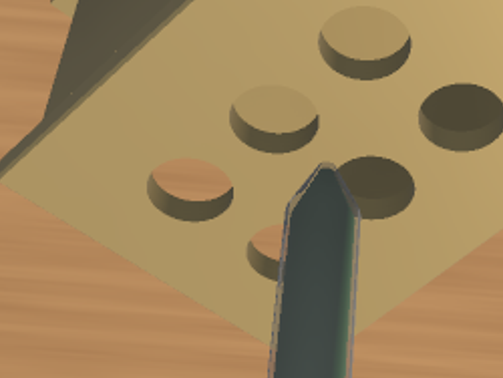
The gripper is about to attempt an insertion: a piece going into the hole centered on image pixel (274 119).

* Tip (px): (326, 168)
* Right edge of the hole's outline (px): (319, 124)
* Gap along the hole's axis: 2.6 mm
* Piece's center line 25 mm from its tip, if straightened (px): (313, 338)
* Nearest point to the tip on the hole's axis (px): (272, 135)
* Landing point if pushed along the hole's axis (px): (328, 152)
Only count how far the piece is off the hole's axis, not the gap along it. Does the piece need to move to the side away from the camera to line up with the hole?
No
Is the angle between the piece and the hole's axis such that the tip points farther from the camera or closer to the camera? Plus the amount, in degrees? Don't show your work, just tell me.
Closer, 2°
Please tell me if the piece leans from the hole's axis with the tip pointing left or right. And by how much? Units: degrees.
0°
